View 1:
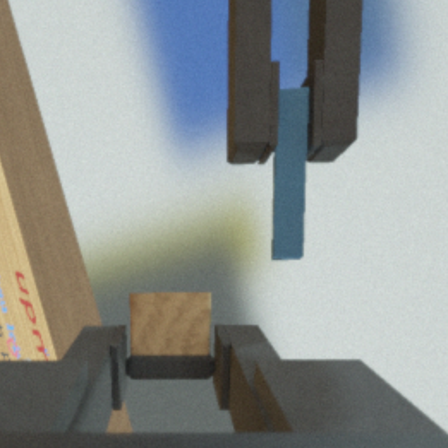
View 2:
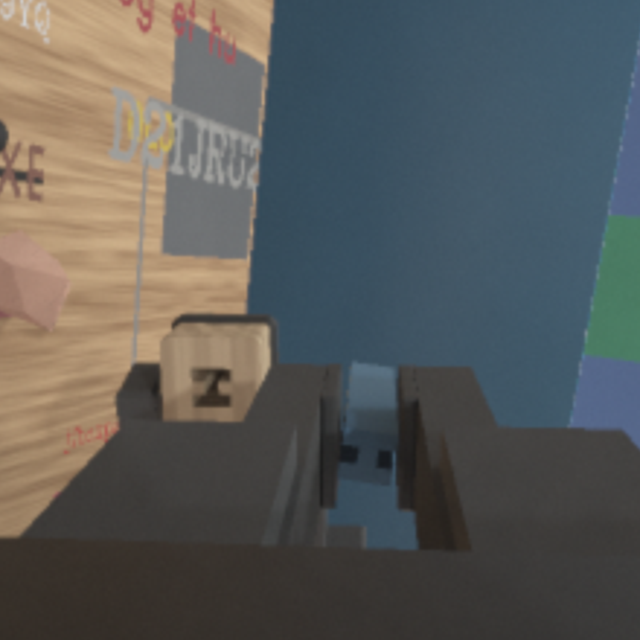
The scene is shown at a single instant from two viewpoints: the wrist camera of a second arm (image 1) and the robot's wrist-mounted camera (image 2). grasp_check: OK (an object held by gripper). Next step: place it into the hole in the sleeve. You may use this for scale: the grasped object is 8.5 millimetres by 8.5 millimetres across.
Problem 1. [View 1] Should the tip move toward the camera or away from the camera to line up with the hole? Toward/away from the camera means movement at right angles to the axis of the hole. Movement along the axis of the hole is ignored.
toward
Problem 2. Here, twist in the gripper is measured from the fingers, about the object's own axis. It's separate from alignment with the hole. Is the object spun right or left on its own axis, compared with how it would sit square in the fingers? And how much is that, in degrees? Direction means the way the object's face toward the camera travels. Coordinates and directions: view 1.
7.6 degrees left
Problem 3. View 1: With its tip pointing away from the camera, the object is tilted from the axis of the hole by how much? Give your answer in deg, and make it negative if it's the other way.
0.0
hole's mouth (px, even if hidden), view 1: [169, 294]
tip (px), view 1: [286, 258]
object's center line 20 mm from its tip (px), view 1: [288, 188]
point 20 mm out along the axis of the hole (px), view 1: [169, 224]
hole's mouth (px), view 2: [211, 388]
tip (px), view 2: [369, 385]
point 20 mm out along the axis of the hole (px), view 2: [194, 413]
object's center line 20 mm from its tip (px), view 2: [368, 411]
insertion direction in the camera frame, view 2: [0.09, -0.33, 0.94]
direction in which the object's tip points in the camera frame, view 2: [0.09, -0.33, 0.94]
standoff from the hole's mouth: 10.3 mm
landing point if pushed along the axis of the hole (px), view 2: [369, 373]
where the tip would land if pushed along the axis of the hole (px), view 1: [286, 293]
